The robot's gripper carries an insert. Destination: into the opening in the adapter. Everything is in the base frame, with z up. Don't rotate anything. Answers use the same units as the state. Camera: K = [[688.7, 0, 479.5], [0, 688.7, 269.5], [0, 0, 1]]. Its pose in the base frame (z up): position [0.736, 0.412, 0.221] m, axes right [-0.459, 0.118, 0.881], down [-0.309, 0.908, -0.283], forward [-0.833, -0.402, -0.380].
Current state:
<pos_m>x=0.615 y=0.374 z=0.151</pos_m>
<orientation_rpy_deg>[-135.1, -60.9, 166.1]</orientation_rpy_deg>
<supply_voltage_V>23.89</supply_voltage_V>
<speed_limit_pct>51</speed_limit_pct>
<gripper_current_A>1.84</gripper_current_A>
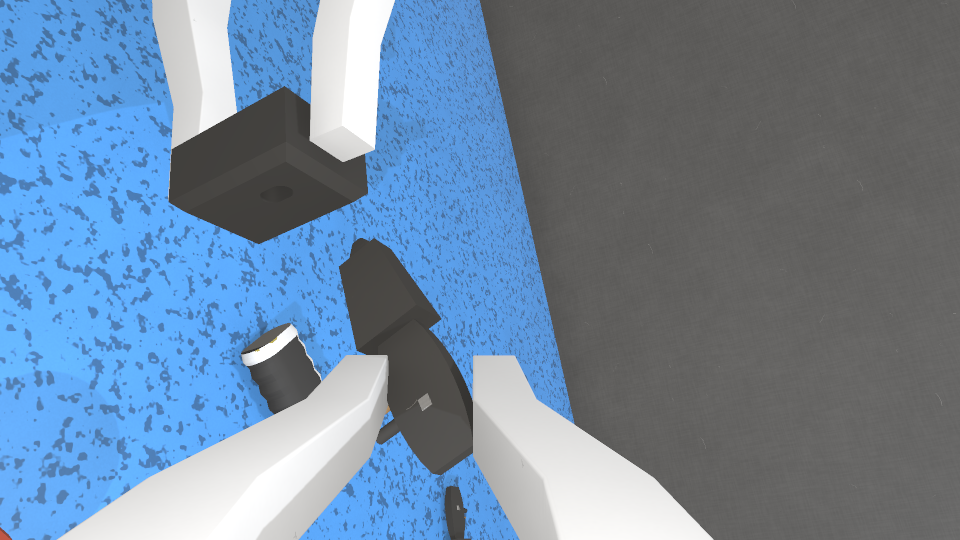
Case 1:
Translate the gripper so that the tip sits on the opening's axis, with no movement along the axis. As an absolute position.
x=0.639 y=0.374 z=0.148
